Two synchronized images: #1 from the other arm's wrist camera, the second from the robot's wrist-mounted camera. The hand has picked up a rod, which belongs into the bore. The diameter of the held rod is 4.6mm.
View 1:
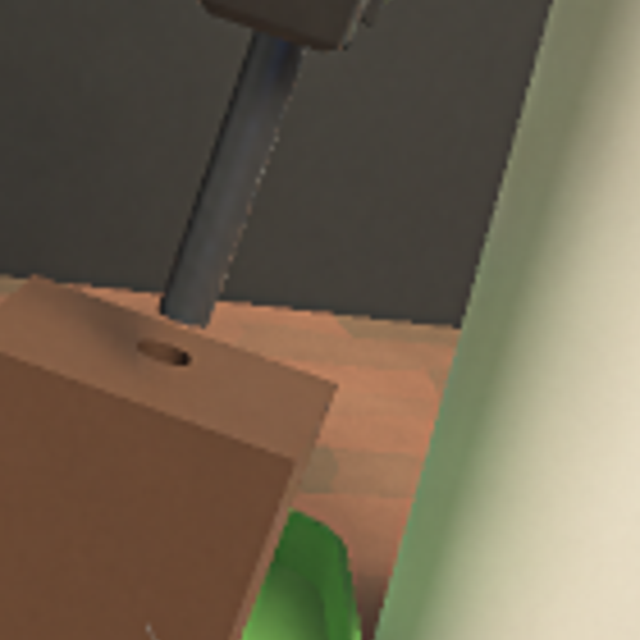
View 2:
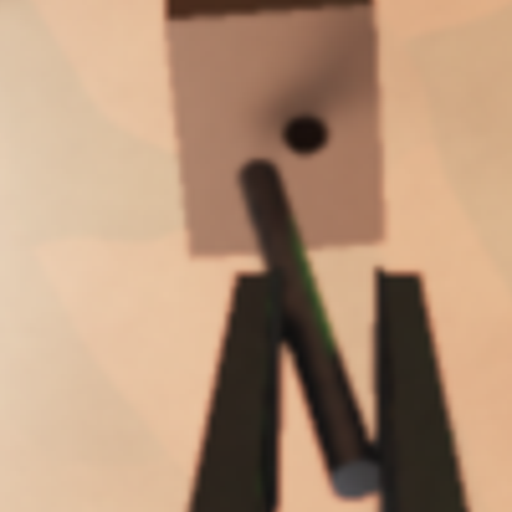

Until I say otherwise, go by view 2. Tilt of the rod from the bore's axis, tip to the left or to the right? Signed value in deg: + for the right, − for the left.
-7

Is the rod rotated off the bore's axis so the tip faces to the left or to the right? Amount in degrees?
left, 7°

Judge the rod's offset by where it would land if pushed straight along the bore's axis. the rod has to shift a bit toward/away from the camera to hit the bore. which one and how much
toward, 1 mm

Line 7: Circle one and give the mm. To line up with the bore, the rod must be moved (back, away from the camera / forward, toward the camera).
Forward, toward the camera, 1 mm

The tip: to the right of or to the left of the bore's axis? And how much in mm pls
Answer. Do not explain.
left, 5 mm

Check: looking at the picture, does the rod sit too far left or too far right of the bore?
Too far left
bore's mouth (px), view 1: x=164, y=352
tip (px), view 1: x=182, y=318
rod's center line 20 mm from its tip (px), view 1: x=265, y=83
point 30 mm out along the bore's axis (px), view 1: x=275, y=12
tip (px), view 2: x=258, y=176
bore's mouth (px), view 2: x=305, y=135
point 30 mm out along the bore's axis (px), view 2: x=329, y=305
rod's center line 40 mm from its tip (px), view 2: x=338, y=425
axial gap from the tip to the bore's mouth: 5 mm
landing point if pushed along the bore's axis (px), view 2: x=256, y=149
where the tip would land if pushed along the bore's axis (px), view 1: x=163, y=375
